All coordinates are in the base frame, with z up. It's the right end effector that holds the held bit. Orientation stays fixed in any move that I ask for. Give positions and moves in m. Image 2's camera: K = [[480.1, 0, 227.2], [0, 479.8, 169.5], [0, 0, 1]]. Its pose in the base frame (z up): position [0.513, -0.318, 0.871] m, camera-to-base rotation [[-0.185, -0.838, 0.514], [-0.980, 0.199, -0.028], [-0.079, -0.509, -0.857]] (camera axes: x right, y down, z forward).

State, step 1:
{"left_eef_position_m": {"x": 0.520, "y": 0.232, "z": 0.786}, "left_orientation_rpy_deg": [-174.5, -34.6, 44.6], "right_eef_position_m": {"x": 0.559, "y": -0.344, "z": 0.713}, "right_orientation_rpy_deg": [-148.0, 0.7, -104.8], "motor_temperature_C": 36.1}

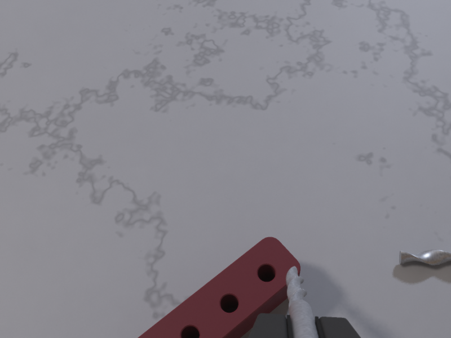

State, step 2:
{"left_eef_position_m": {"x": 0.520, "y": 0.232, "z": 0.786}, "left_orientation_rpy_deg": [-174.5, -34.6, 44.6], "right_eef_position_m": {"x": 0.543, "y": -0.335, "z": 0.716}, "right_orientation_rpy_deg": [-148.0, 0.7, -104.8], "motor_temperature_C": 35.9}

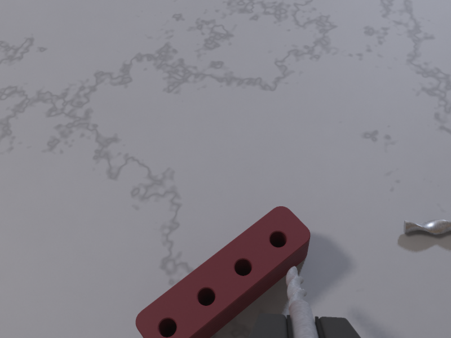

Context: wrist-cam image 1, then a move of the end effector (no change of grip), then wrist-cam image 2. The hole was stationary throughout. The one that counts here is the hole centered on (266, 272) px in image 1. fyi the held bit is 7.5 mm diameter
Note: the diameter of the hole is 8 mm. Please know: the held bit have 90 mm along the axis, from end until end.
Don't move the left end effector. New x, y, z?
{"x": 0.520, "y": 0.232, "z": 0.786}
